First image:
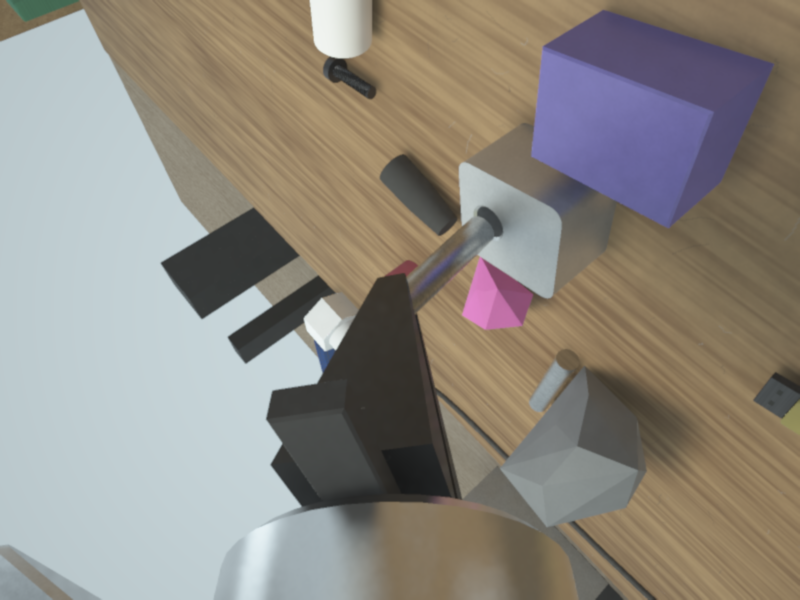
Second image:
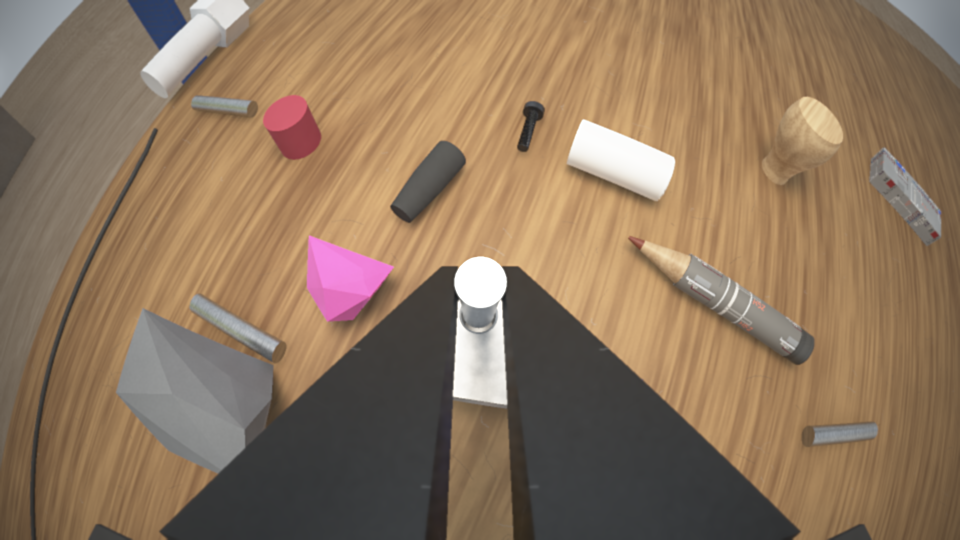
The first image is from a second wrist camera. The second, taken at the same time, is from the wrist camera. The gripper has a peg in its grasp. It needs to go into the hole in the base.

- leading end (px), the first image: [481, 229]
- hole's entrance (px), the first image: [488, 223]
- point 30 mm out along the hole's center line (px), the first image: [424, 270]
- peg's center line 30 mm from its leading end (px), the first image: [425, 281]
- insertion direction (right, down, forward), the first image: [0.75, -0.56, 0.34]
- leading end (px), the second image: [478, 312]
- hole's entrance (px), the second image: [478, 314]
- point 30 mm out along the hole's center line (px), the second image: [478, 286]
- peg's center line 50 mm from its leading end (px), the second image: [480, 286]
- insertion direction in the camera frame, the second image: [0.00, 0.36, 0.93]
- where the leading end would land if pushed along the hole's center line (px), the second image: [478, 315]
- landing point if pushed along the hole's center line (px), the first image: [489, 223]
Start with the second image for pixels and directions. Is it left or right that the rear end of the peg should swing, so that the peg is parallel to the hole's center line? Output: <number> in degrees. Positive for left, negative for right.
1
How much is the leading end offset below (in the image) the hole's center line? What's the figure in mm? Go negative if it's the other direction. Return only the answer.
0.5
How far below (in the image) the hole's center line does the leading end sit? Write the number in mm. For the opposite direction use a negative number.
0.5
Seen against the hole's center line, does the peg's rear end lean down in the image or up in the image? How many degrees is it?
down, 9 deg
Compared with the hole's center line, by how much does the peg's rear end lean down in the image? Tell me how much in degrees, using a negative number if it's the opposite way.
9
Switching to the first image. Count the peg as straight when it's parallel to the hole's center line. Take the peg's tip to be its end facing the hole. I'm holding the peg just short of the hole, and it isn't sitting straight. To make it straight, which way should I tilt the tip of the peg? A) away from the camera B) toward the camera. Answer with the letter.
B
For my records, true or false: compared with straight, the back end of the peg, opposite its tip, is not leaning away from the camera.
True
